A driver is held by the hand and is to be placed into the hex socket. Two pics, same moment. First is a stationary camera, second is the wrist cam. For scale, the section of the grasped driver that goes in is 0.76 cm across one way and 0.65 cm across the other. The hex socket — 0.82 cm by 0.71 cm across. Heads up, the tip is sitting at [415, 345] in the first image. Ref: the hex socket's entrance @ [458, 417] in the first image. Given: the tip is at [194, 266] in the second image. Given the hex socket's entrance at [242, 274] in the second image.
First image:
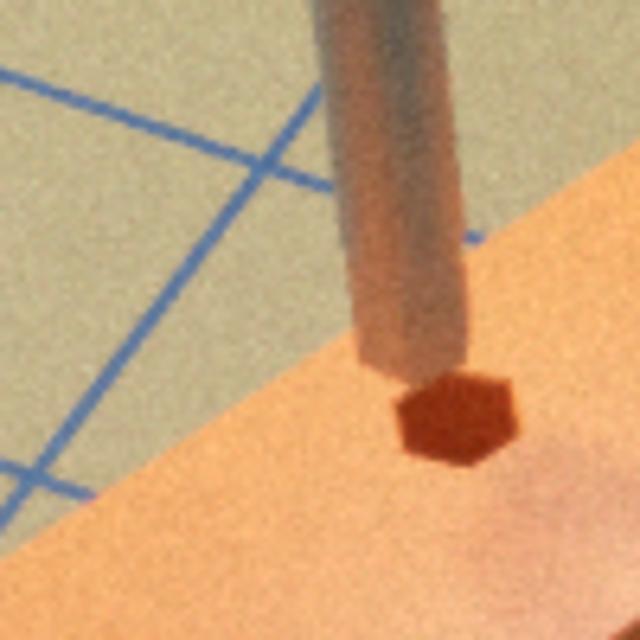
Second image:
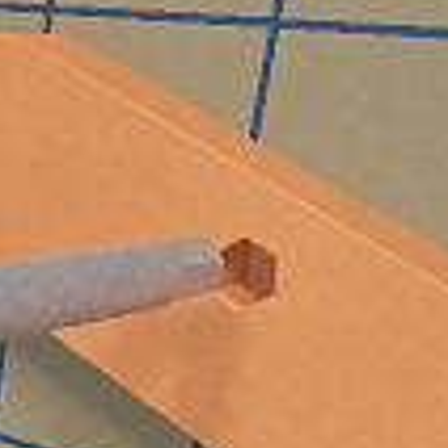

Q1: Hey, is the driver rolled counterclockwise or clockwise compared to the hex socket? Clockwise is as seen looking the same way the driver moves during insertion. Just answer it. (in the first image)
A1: Clockwise
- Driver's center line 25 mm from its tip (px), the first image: [382, 55]
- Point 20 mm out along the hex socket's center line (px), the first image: [433, 193]
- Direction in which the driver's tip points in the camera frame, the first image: [0.04, 0.66, 0.75]
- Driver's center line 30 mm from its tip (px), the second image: [40, 295]
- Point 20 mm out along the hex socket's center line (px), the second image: [149, 292]
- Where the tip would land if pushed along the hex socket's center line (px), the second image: [229, 260]
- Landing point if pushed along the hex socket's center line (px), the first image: [425, 430]
